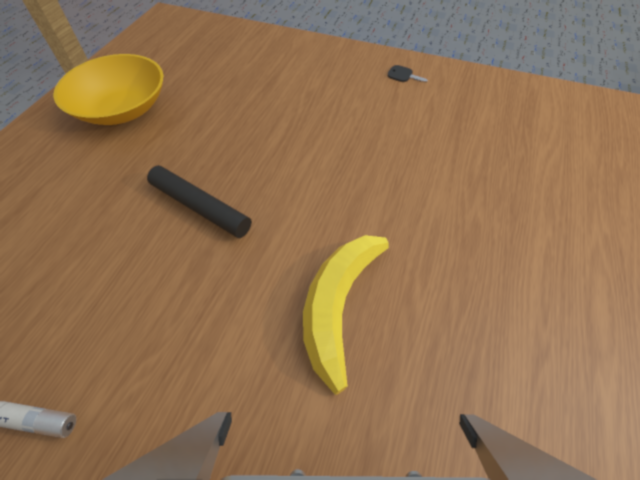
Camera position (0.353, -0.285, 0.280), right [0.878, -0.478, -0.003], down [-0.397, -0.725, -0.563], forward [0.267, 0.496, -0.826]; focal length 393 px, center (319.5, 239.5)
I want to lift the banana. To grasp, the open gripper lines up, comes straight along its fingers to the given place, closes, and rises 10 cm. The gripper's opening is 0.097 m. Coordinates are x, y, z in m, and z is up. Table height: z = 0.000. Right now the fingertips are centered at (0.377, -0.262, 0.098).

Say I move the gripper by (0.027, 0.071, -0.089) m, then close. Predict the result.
It's held firmly, and lifts cleanly.

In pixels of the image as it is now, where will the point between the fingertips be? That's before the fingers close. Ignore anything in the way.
(321, 328)

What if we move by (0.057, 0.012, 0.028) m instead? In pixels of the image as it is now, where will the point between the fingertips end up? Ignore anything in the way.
(451, 308)

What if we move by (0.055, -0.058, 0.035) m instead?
(591, 479)

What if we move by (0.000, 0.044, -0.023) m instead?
(300, 346)

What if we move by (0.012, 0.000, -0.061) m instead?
(357, 427)
